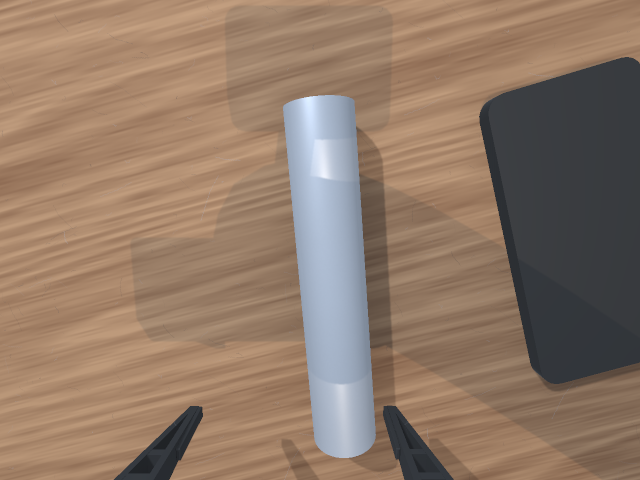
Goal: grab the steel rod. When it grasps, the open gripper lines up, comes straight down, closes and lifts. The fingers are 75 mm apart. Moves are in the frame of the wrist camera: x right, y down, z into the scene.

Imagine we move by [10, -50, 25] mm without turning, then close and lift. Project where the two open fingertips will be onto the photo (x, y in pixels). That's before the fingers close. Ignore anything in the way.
[241, 282] and [394, 282]

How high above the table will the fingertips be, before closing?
13 mm

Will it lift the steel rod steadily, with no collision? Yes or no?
Yes
